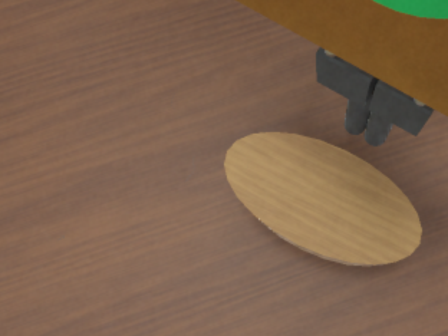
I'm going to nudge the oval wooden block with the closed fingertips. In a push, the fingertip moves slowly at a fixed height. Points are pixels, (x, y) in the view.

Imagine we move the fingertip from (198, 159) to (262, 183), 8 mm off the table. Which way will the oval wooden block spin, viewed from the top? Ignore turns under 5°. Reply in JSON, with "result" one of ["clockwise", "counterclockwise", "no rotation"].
{"result": "no rotation"}
